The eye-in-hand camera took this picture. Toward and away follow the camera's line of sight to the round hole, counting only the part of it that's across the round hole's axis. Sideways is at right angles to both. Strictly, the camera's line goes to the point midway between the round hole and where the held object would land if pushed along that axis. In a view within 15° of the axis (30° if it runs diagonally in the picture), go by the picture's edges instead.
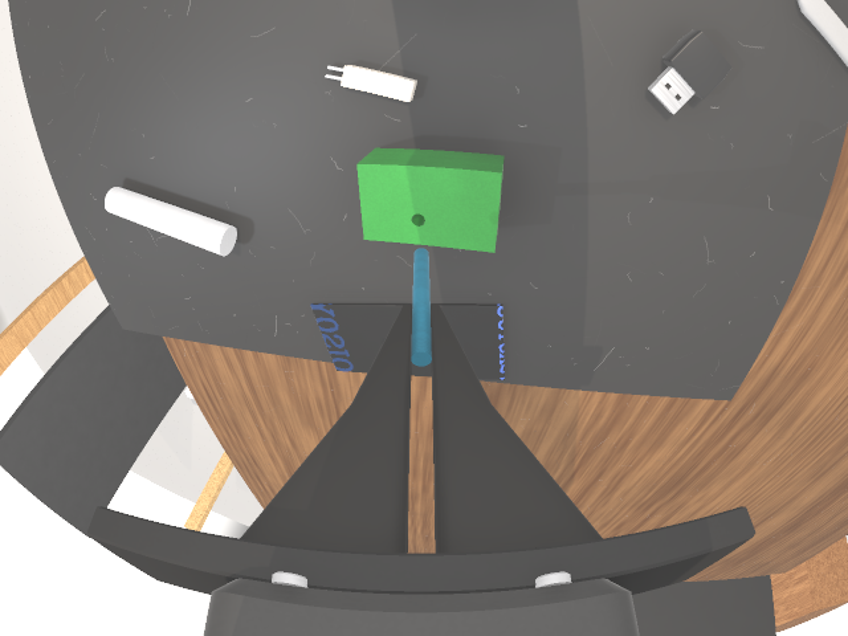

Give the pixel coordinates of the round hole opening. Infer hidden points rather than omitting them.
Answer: [418, 220]
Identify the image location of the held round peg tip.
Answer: [421, 254]
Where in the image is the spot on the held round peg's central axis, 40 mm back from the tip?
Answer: [421, 341]
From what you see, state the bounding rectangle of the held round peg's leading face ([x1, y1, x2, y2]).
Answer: [414, 248, 428, 260]
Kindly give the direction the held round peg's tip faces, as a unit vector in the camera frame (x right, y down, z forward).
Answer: [0.00, -0.65, 0.76]
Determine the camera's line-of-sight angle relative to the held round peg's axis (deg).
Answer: 30 deg
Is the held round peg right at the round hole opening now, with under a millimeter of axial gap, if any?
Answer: no
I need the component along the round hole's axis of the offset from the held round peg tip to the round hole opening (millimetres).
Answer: 20.8 mm
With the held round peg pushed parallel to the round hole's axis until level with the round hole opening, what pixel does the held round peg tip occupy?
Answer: [434, 225]
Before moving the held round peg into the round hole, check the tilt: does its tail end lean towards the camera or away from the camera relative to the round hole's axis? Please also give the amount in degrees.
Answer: towards, 5 deg
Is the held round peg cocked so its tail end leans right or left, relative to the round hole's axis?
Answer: right
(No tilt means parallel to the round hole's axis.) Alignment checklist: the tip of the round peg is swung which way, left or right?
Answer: left
